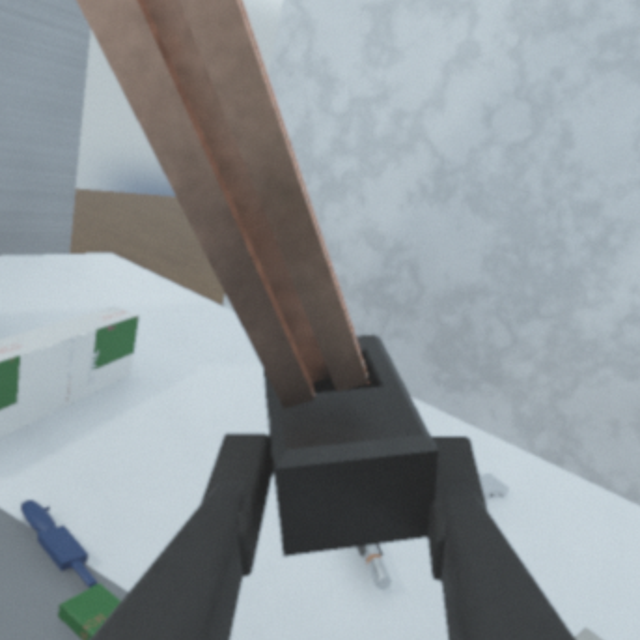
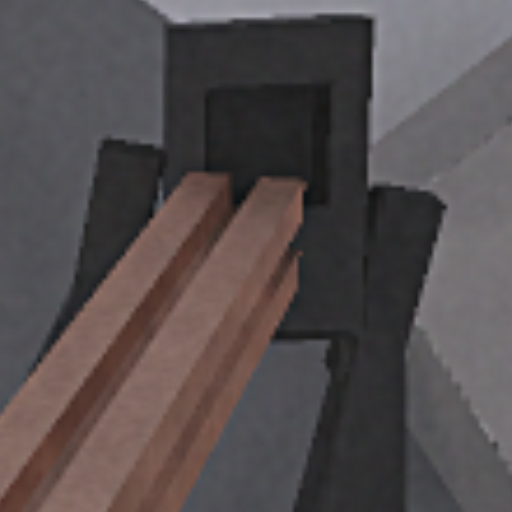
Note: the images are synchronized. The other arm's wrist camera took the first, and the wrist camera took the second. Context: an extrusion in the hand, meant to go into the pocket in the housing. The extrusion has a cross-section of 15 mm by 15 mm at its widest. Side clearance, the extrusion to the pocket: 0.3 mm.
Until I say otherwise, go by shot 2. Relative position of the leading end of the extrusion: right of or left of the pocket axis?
left

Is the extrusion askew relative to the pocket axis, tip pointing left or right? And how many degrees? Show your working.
Tip at (243, 230)
50 mm back along its center line: (132, 404)
If it were straight, that would be at (277, 311)
The difference has a component of 136.4 px left
At about 9.76 px/mm, that's 136.4 / 9.76 = 14.0 mm
Its tail end leans asin(14.0 / 50) = 16° that way, so its tip points right
Answer: right, 16°

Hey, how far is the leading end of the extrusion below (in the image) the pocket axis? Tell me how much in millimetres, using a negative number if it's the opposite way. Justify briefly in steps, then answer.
Tip at (243, 230), pocket at (269, 149)
Gap along the axis ≈ 6.1 mm
Pushed straight in, it lands at (239, 223)
Its miss has a component of 75.0 px down in the image
Scale that way ≈ 7.57 px/mm
Offset = 75.0 / 7.57 = 9.9 mm
Answer: 9.9

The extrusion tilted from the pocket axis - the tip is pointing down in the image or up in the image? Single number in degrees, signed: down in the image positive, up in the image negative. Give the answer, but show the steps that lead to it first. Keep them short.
Tip at (243, 230)
50 mm back along its center line: (132, 404)
If it were straight, that would be at (277, 311)
The difference has a component of 104.8 px down in the image
At about 9.38 px/mm, that's 104.8 / 9.38 = 11.2 mm
Its tail end leans asin(11.2 / 50) = 13° that way, so its tip points up in the image
Answer: -13
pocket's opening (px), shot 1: (333, 369)
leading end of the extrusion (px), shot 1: (320, 366)
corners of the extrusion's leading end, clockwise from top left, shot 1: (277, 352), (354, 327), (369, 382), (283, 409)
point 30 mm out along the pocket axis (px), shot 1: (329, 214)
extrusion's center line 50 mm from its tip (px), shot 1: (199, 74)
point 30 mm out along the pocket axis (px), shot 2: (291, 179)
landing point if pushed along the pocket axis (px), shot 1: (321, 396)
